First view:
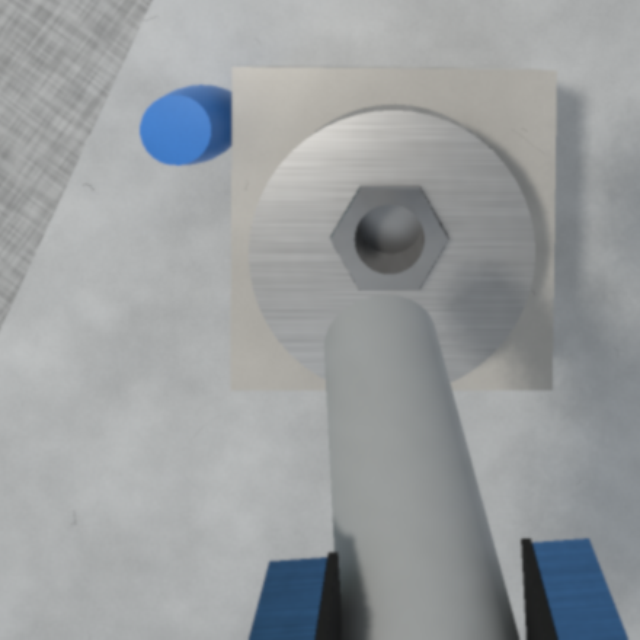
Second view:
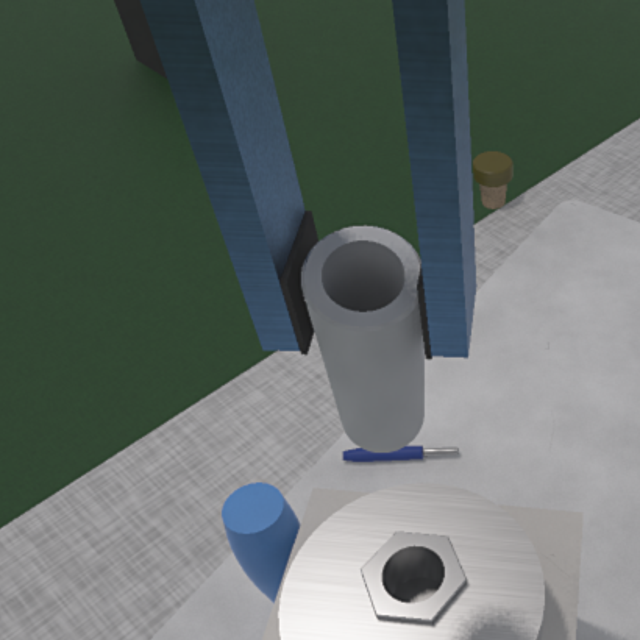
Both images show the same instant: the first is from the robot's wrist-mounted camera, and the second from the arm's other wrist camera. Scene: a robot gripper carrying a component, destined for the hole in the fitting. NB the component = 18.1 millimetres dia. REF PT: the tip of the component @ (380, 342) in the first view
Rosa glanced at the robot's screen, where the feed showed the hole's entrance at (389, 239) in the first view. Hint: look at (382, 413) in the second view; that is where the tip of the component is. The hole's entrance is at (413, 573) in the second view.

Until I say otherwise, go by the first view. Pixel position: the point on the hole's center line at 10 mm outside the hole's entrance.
(388, 249)

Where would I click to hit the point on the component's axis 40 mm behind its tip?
(420, 590)

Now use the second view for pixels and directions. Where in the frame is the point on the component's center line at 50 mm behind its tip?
(367, 305)

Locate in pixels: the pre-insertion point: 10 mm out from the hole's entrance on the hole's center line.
(409, 557)

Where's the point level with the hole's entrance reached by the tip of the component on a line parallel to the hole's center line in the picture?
(413, 569)

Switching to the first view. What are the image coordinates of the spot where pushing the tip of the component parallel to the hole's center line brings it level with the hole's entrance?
(389, 234)

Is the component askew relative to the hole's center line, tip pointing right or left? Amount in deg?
Left, 8 degrees

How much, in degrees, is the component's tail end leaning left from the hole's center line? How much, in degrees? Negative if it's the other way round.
-8

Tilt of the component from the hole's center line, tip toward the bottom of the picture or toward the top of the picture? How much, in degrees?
Up, 18 degrees

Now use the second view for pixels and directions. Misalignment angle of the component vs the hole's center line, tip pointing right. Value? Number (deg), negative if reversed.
-1

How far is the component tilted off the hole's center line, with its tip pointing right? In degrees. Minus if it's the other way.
-1
